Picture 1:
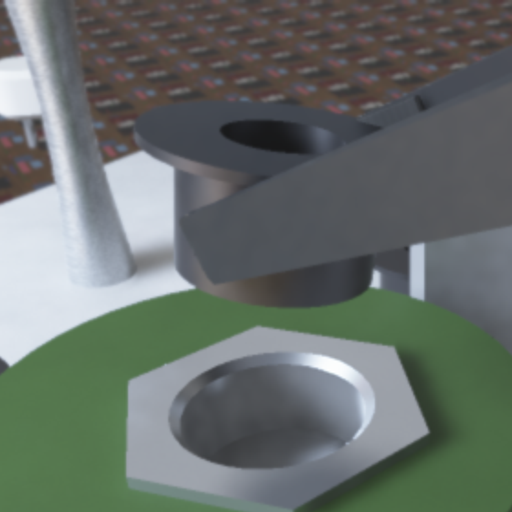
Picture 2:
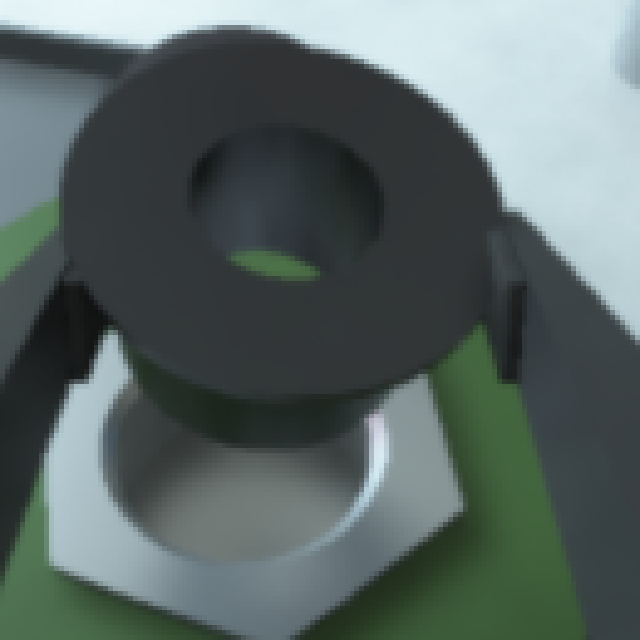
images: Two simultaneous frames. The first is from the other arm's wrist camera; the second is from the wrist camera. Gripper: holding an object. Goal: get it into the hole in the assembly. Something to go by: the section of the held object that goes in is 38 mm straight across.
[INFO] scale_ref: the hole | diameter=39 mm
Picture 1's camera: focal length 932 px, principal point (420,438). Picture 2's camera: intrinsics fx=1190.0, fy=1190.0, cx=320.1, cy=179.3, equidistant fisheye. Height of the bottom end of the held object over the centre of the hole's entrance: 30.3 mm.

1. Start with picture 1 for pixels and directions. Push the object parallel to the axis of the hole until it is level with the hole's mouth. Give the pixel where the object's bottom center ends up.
(289,396)

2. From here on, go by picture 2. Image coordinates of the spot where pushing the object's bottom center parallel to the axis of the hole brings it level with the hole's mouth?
(270,448)

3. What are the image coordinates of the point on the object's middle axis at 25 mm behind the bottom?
(287,197)

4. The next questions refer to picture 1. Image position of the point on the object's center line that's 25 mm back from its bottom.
(283,136)

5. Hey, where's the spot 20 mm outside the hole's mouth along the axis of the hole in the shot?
(262,322)

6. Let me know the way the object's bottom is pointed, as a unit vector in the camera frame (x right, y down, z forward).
[-0.14, 0.85, 0.51]

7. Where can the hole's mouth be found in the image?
(272,405)

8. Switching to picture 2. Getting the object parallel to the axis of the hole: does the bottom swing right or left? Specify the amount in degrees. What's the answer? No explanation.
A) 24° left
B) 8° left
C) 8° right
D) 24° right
C

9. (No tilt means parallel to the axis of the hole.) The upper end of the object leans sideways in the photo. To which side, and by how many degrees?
Right, 8°

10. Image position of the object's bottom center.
(263,321)

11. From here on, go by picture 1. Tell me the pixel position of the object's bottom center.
(275,267)

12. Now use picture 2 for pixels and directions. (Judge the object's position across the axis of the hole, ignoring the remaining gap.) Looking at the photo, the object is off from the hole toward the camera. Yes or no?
Yes

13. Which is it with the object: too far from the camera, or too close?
Too close to the camera, 1.8 mm.

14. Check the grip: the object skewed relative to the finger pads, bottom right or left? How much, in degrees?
left, 9°

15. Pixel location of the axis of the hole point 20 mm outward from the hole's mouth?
(235,360)

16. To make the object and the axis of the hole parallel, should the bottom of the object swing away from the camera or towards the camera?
towards

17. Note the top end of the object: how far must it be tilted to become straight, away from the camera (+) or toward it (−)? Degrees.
6°

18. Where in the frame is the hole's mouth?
(242,440)

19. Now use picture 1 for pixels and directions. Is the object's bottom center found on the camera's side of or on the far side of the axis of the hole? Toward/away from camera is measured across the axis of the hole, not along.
far side
